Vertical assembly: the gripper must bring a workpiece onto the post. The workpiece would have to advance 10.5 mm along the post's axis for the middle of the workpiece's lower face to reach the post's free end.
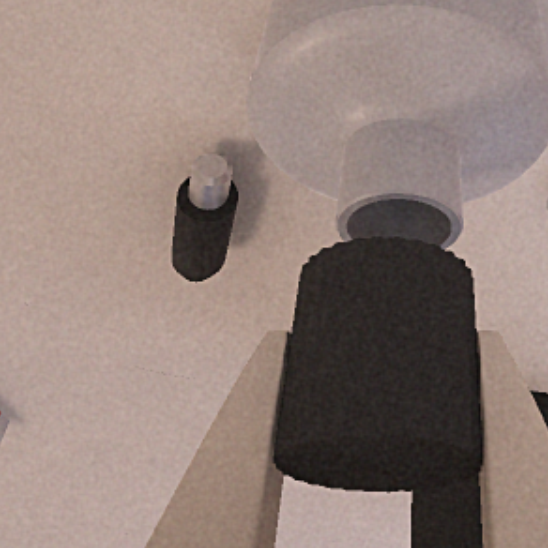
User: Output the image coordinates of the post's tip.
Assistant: (399, 228)
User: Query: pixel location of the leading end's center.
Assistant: (387, 281)
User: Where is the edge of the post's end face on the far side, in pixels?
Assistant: (397, 259)
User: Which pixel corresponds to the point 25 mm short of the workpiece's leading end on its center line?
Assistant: (379, 452)
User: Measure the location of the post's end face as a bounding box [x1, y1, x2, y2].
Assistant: [337, 193, 460, 259]
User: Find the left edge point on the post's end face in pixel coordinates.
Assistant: (337, 226)
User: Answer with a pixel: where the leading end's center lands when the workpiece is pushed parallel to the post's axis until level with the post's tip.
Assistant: (389, 225)
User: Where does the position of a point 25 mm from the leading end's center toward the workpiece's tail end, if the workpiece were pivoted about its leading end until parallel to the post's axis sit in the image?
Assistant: (379, 452)
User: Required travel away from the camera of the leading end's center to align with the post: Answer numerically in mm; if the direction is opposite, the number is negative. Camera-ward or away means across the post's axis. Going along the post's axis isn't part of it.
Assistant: 1
